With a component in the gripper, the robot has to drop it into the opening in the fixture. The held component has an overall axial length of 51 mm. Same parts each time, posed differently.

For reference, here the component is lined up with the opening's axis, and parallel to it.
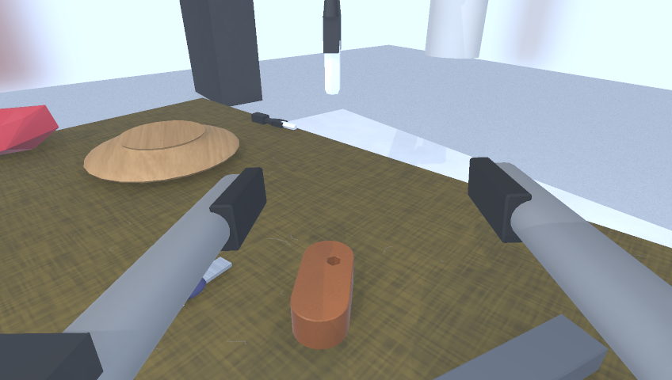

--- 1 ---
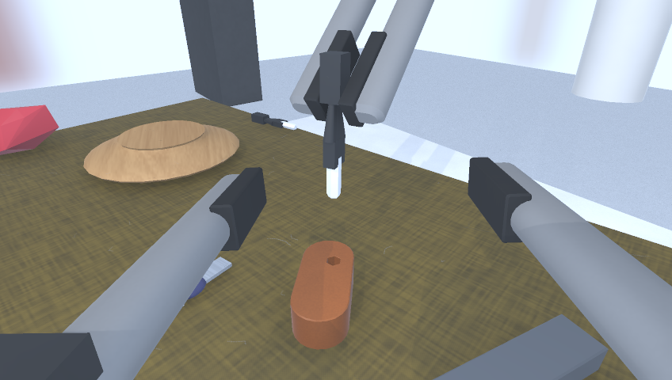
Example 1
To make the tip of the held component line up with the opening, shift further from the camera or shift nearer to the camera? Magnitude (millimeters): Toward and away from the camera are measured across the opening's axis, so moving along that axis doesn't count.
1 mm nearer

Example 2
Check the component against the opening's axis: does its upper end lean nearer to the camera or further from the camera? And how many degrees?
2.3° further

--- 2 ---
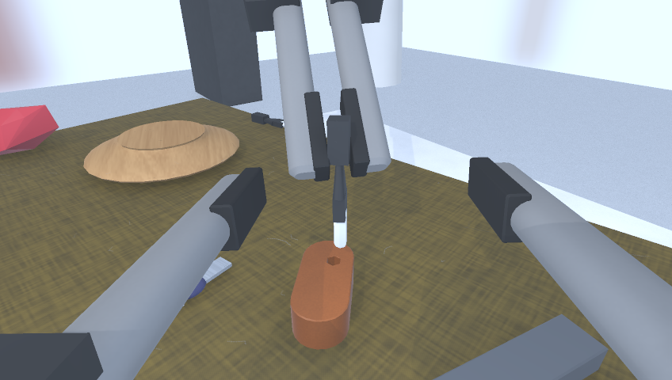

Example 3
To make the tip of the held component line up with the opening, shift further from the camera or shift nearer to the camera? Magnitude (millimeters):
2 mm further

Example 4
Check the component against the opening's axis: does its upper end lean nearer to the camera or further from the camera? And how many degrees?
2.7° further
